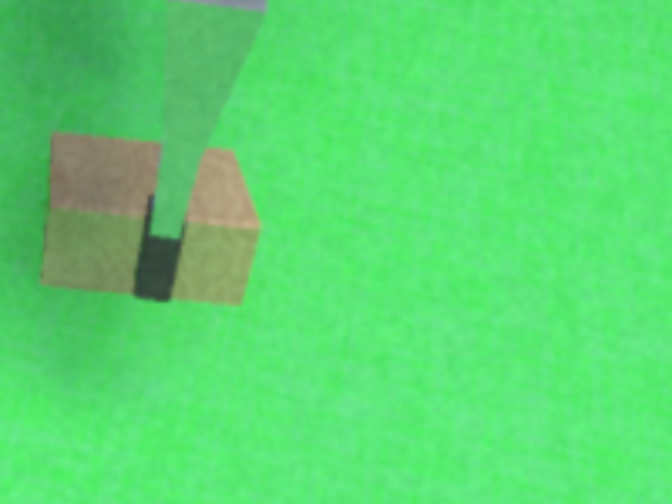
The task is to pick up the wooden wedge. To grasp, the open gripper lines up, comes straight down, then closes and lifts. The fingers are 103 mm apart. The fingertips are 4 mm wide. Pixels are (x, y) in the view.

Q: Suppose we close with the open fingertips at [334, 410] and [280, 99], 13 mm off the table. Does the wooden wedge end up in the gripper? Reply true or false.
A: false
